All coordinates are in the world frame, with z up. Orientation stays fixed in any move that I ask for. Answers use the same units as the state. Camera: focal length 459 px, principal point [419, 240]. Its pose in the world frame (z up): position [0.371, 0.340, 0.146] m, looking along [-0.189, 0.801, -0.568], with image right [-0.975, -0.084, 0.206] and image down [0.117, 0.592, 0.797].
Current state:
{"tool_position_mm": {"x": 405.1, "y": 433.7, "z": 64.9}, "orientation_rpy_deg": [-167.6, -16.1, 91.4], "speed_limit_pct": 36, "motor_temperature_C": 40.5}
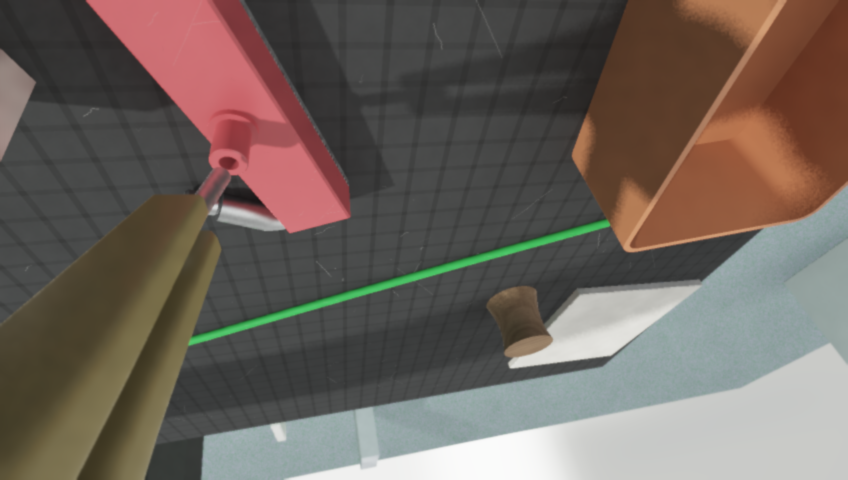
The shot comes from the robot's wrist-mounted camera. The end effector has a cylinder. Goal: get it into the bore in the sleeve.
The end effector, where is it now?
{"x": 405.1, "y": 433.7, "z": 64.9}
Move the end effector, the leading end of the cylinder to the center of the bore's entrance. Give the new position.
{"x": 404.0, "y": 436.5, "z": 57.5}
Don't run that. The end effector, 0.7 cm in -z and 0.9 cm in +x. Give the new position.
{"x": 414.1, "y": 433.7, "z": 57.9}
